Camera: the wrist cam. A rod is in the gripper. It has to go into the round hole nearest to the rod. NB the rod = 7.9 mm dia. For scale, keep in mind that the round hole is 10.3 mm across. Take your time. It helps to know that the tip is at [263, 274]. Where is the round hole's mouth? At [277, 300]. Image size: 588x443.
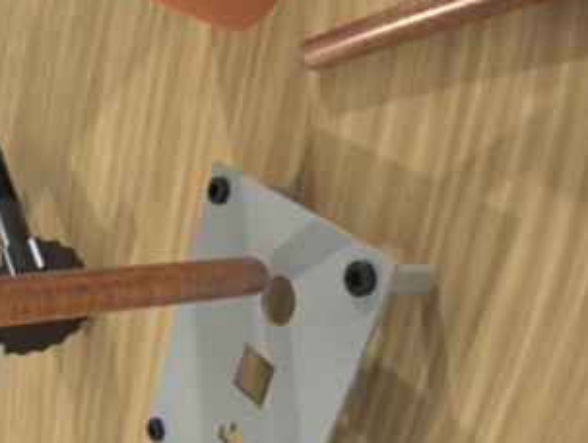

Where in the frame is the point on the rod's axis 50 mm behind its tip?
[25, 298]
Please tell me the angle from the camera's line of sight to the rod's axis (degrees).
49°
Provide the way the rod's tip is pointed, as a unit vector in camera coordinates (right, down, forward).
[0.80, -0.09, 0.59]
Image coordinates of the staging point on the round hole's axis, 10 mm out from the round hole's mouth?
[238, 301]
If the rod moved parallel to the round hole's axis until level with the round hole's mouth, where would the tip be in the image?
[270, 274]
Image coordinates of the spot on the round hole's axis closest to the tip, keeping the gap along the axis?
[270, 300]
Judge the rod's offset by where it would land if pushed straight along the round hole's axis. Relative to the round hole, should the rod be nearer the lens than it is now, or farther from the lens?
Nearer
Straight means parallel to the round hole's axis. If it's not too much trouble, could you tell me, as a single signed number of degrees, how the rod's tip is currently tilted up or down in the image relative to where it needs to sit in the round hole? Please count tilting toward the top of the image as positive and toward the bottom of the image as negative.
+4°
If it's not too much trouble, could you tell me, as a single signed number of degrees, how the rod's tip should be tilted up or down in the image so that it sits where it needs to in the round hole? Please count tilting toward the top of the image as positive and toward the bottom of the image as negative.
-4°
